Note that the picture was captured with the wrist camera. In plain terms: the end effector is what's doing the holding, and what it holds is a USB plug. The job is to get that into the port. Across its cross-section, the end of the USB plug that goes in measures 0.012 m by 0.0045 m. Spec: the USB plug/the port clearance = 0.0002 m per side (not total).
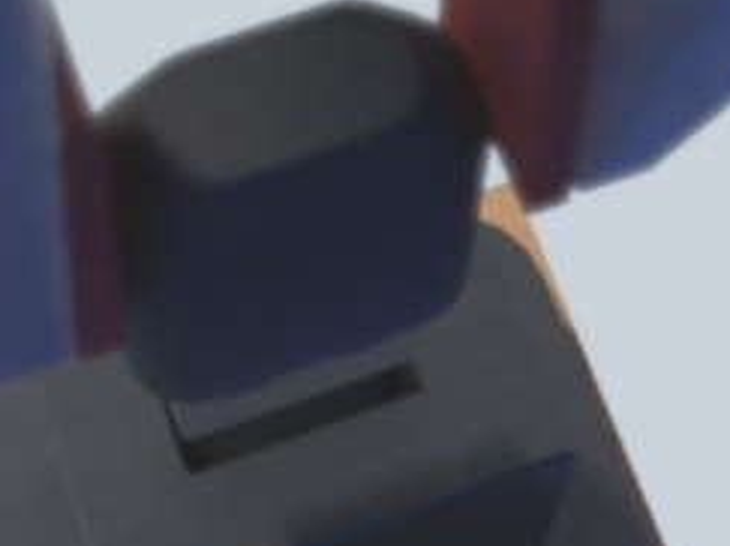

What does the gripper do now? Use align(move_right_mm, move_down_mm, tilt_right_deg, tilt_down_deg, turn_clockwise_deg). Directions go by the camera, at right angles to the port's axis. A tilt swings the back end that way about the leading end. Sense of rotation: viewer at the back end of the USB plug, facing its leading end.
align(0.0, 0.0, 0, 0, 0)

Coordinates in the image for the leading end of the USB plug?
(291, 354)

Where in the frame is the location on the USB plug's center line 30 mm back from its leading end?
(282, 127)

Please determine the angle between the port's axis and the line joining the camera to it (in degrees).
15°

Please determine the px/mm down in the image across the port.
20.1

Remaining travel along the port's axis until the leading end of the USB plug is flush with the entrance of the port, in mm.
Hard to tell from nearly end-on: roughly 0 to 12 mm. A look from the side would help.

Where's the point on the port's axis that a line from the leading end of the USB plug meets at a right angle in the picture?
(290, 353)
